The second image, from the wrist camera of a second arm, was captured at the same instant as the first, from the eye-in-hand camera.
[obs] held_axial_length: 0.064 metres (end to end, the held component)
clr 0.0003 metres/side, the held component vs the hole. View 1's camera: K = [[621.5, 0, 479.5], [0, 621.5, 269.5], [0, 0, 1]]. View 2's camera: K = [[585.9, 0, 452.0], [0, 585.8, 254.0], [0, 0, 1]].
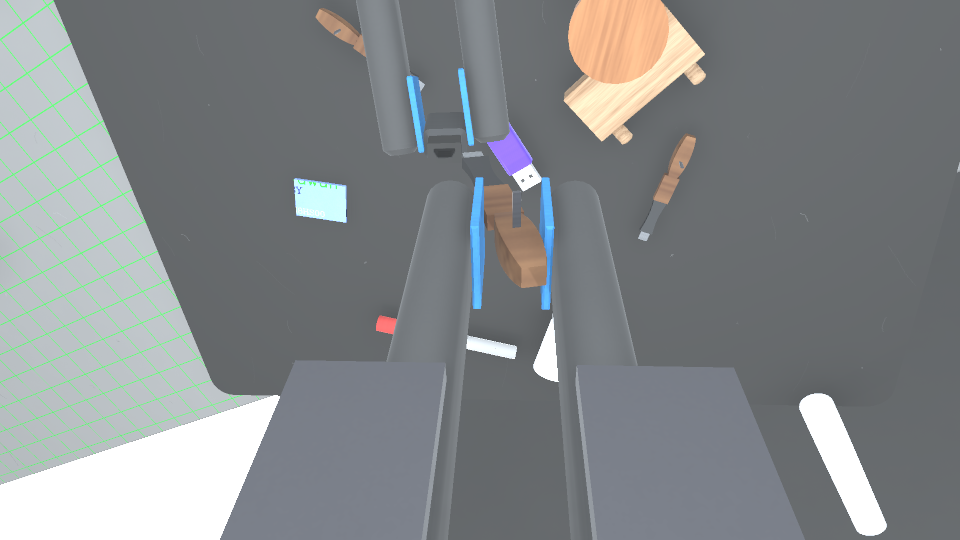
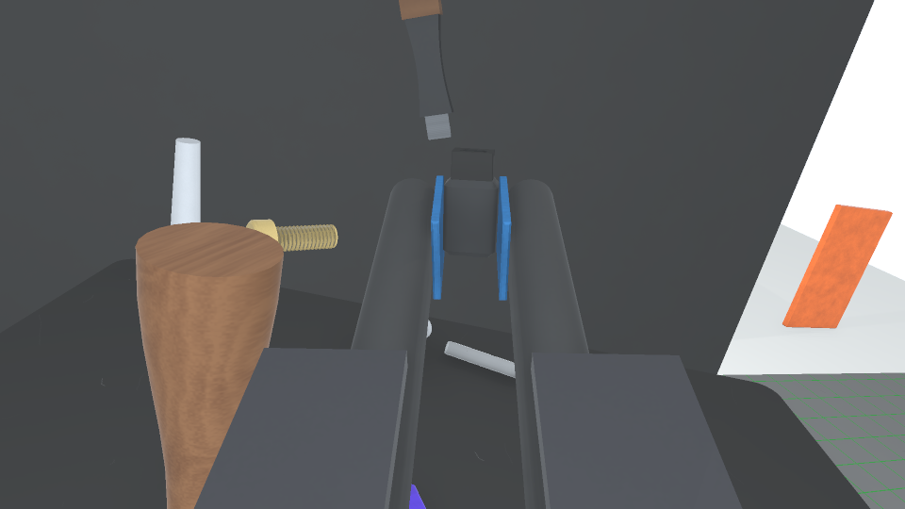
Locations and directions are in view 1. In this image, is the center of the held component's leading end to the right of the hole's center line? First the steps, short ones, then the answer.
Tip at [471, 155], hole at [444, 153]
Gap along the axis ≈ 2.4 mm
Pushed straight in, it lands at [471, 152]
Its miss has a component of 27.3 px to the right
Scale that way ≈ 3.63 px/mm
Offset = 27.3 / 3.63 = 7.5 mm
Answer: yes
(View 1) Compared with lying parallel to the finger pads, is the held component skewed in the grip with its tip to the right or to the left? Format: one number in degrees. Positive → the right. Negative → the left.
-14
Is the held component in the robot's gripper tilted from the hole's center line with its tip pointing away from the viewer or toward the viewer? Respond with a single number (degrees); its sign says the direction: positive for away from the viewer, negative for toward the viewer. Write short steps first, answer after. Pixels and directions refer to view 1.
Tip at [471, 155]
50 mm back along its center line: [515, 241]
If it were straight, that would be at [473, 244]
The difference has a component of 3.2 px toward the viewer
At about 4.3 px/mm, that's 3.2 / 4.3 = 0.7 mm
Its tail end leans asin(0.7 / 50) = 1° that way, so its tip points away from the viewer
Answer: 1
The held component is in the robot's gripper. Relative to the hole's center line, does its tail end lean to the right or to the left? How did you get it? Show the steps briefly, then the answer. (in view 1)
Tip at [471, 155]
50 mm back along its center line: [515, 241]
If it were straight, that would be at [473, 244]
The difference has a component of 42.0 px to the right
At about 4.89 px/mm, that's 42.0 / 4.89 = 8.6 mm
Its tail end leans asin(8.6 / 50) = 10° that way, so its tip points to the left
Answer: right
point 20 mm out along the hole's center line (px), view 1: [442, 182]
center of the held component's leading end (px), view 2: [440, 138]
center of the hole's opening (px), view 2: [473, 150]
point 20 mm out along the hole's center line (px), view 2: [477, 55]
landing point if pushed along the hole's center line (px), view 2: [440, 148]
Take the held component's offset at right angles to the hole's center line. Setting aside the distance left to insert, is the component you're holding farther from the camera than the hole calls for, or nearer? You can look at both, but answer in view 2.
Farther
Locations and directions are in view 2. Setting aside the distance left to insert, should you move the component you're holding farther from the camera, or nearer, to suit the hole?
Nearer
